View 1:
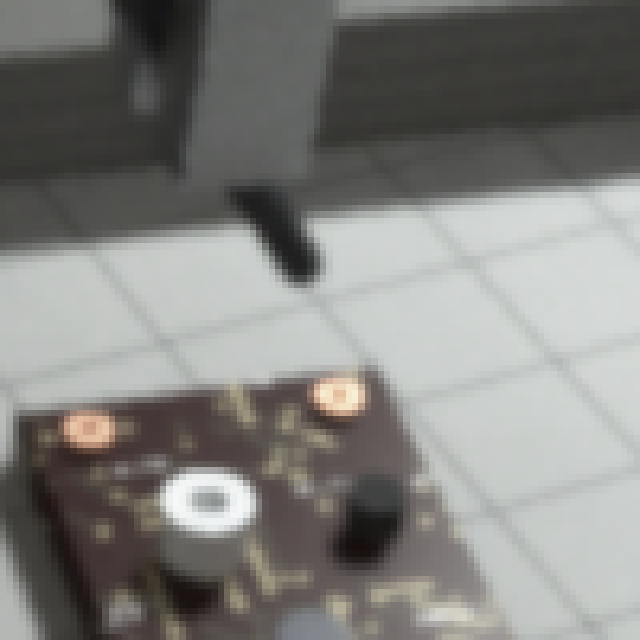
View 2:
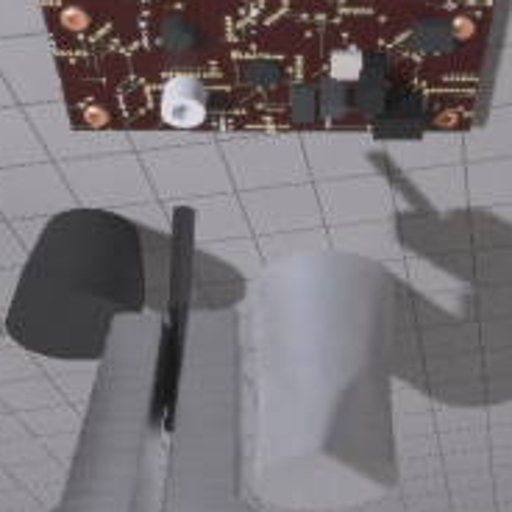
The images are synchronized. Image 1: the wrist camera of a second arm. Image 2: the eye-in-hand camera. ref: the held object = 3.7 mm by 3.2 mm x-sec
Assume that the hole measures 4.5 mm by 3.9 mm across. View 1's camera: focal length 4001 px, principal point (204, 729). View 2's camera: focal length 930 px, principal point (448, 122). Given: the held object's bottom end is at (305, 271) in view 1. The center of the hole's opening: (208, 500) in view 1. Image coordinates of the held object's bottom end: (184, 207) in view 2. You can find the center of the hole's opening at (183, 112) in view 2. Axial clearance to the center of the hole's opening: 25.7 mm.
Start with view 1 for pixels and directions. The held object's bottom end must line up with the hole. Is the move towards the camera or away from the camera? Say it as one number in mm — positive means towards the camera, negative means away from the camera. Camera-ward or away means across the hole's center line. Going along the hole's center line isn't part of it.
-0.7
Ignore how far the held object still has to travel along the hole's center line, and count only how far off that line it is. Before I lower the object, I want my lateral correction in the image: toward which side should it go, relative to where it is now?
The left.
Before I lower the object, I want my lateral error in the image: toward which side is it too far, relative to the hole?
The right.
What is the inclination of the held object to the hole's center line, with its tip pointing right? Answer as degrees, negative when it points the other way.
28
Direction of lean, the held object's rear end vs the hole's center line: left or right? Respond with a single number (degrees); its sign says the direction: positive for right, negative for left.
-28
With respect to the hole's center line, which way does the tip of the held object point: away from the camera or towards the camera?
away
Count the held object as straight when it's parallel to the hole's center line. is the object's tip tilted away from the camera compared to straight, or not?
yes
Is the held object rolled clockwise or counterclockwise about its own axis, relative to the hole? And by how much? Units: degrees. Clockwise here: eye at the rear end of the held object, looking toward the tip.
Unclear from this view: probably between 21° clockwise and 13° counterclockwise. I'd look again from closer, or from another side.
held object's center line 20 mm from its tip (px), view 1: (201, 107)
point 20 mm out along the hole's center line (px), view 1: (225, 314)
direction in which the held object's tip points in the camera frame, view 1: [0.42, 0.55, 0.72]
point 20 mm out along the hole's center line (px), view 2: (172, 201)
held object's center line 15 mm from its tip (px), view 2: (181, 305)
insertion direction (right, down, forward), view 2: [-0.10, -0.73, 0.68]
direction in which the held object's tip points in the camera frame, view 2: [-0.03, -0.97, 0.22]
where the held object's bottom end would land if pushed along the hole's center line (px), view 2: (197, 91)
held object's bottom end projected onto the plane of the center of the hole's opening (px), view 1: (279, 513)
